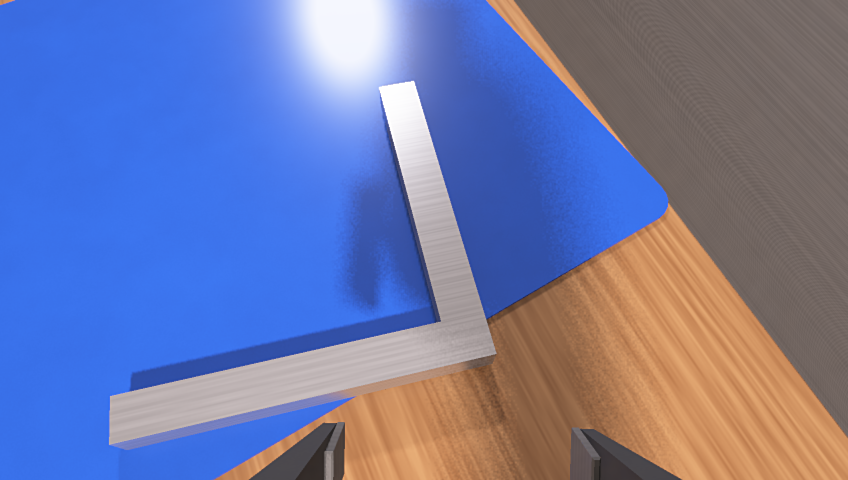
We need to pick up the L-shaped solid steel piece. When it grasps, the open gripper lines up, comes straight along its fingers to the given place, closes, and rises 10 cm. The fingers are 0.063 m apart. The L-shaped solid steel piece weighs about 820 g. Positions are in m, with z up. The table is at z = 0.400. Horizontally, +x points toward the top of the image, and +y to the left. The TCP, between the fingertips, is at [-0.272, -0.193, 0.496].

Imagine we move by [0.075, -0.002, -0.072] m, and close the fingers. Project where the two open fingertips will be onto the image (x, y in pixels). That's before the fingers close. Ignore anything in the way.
[378, 296] and [517, 299]

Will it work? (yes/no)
no
